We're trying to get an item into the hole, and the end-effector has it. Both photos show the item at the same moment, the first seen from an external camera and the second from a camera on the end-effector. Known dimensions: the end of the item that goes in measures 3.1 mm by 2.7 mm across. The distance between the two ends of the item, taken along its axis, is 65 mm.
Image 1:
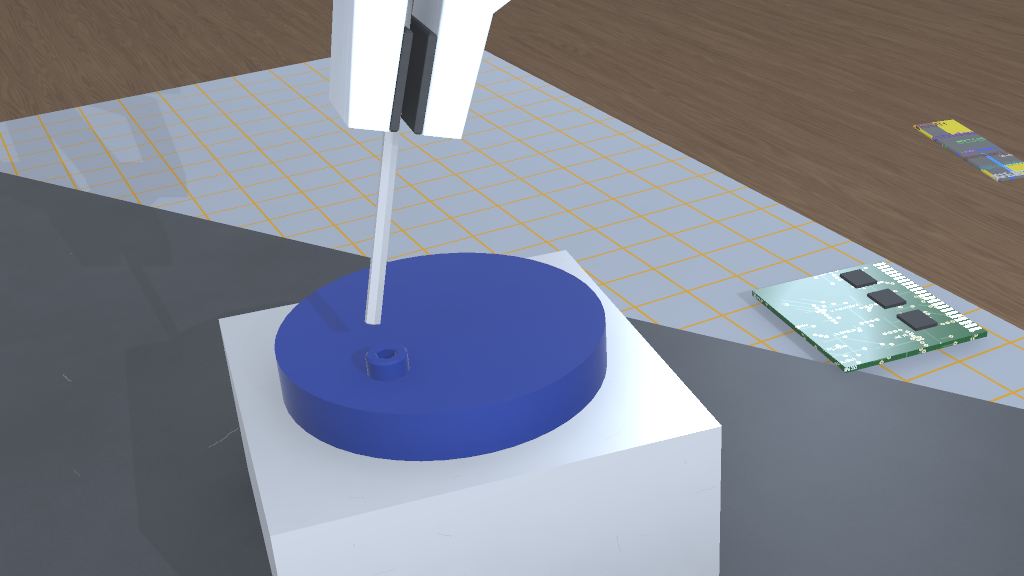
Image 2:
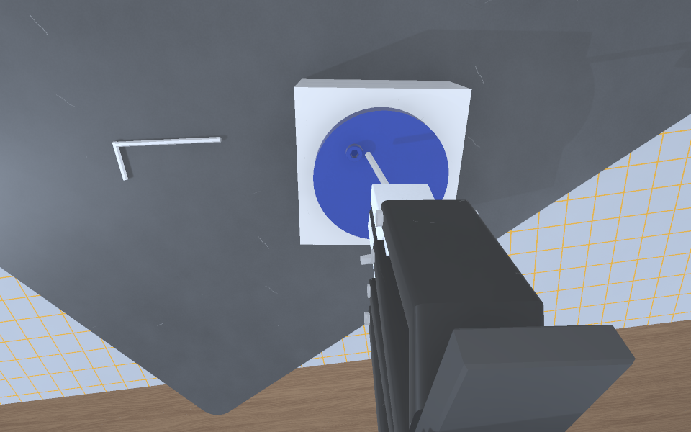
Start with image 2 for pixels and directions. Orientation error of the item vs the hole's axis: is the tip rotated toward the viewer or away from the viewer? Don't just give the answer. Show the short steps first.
Tip at (367, 154)
20 mm back along its center line: (382, 178)
If it were straight, that would be at (371, 167)
The difference has a component of 14.2 px away from the viewer
At about 2.29 px/mm, that's 14.2 / 2.29 = 6.2 mm
Its rear end leans asin(6.2 / 20) = 18° that way, so its tip points toward the viewer
Final answer: toward
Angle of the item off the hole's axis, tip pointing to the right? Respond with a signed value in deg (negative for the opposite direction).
-10
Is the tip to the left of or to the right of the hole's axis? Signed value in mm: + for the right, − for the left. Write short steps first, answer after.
Tip at (367, 154), hole at (354, 154)
Gap along the axis ≈ 3.6 mm
Pushed straight in, it lands at (367, 152)
Its miss has a component of 12.9 px to the right
Scale that way ≈ 2.15 px/mm
Offset = 12.9 / 2.15 = 6.0 mm
Final answer: +6.0
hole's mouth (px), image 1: (386, 352)
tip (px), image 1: (372, 323)
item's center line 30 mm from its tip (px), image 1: (387, 167)
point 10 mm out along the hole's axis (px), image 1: (380, 306)
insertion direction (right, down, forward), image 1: [0.06, 0.89, 0.46]
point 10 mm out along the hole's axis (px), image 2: (355, 160)
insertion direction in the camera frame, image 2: [-0.02, -0.42, 0.91]
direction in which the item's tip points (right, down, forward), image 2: [-0.26, -0.63, 0.74]
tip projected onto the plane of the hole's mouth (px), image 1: (374, 339)
